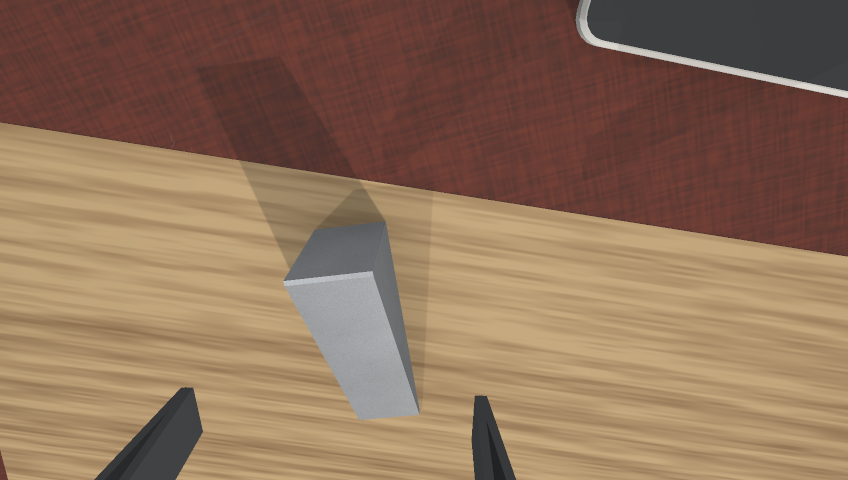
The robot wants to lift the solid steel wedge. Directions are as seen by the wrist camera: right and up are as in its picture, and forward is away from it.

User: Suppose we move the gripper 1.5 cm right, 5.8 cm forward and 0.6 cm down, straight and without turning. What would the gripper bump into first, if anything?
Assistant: Nothing
